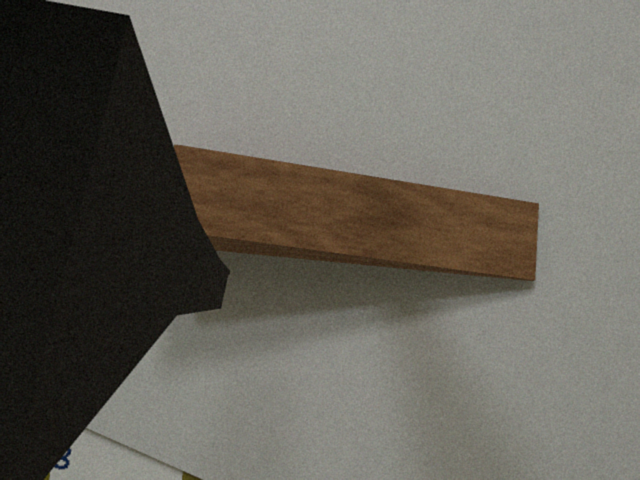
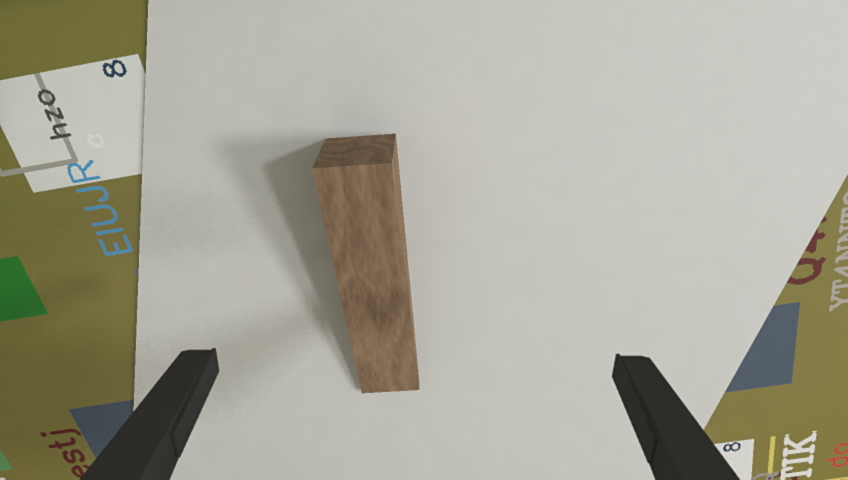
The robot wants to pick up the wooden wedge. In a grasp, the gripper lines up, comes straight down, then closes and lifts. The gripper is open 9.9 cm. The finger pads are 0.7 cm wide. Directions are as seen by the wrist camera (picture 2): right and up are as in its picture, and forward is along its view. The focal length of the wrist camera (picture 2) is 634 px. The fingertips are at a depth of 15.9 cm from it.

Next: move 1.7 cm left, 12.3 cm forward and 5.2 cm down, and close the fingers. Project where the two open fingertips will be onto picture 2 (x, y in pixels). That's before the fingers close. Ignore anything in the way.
[269, 423] and [492, 426]

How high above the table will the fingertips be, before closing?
0.8 cm

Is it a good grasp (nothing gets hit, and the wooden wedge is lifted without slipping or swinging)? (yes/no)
no

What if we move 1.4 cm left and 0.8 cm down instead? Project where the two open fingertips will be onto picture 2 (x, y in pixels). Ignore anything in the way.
[160, 390] and [556, 395]

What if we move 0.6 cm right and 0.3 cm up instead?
[243, 347] and [639, 353]

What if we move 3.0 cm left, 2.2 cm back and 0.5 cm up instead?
[46, 357] and [506, 363]

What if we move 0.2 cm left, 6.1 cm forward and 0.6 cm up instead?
[269, 309] and [555, 314]
